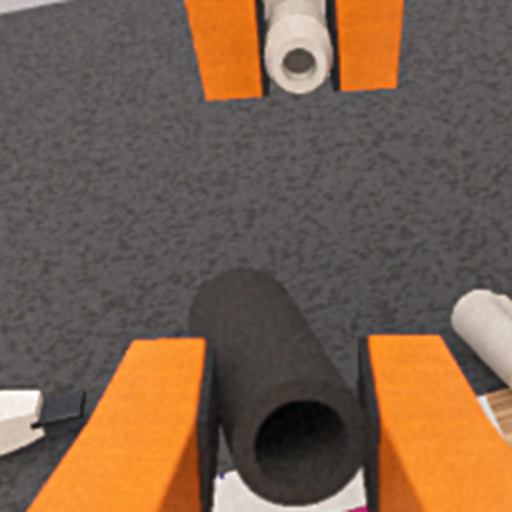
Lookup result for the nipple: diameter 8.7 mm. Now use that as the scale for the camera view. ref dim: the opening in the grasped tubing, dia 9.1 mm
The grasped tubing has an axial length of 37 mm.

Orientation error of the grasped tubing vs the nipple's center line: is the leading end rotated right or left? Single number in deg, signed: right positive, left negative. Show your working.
Leading end at (241, 320)
30 mm back along its center line: (287, 415)
If it were straight, that would be at (234, 444)
The difference has a component of 52.5 px right
At about 10.09 px/mm, that's 52.5 / 10.09 = 5.2 mm
Its tail end leans asin(5.2 / 30) = 10° that way, so its leading end points left
So: -10
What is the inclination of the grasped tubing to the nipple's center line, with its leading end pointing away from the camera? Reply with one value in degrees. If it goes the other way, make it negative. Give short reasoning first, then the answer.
Leading end at (241, 320)
30 mm back along its center line: (287, 415)
If it were straight, that would be at (234, 444)
The difference has a component of 26.6 px towards the camera
At about 8.83 px/mm, that's 26.6 / 8.83 = 3.0 mm
Its tail end leans asin(3.0 / 30) = 6° that way, so its leading end points away from the camera
So: +6
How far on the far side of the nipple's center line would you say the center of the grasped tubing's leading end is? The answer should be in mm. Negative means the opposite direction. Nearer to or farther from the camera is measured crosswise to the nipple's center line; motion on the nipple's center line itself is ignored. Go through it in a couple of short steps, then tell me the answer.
Leading end at (241, 320), nipple at (299, 65)
Gap along the axis ≈ 14.6 mm
Pushed straight on, it lands at (244, 274)
Its miss has a component of 209.8 px away from the camera
Scale that way ≈ 7.59 px/mm
Offset = 209.8 / 7.59 = 27.6 mm
So: +27.6
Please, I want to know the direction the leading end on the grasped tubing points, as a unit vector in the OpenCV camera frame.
[-0.20, -0.33, 0.92]
